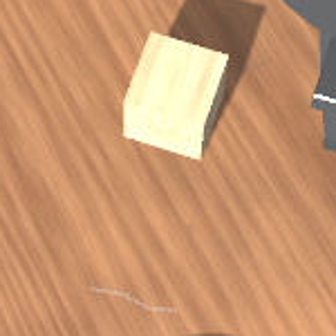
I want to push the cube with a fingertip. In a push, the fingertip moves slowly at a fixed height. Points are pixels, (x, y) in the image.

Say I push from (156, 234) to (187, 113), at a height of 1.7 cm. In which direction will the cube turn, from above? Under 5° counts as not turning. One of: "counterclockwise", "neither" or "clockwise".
counterclockwise
